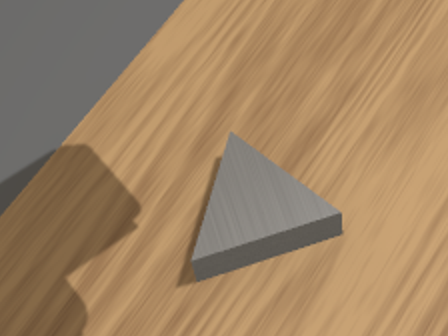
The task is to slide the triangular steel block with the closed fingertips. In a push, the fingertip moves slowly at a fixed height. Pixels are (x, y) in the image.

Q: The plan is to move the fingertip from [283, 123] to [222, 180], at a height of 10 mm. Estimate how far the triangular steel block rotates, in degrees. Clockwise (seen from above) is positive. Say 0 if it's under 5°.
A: -30
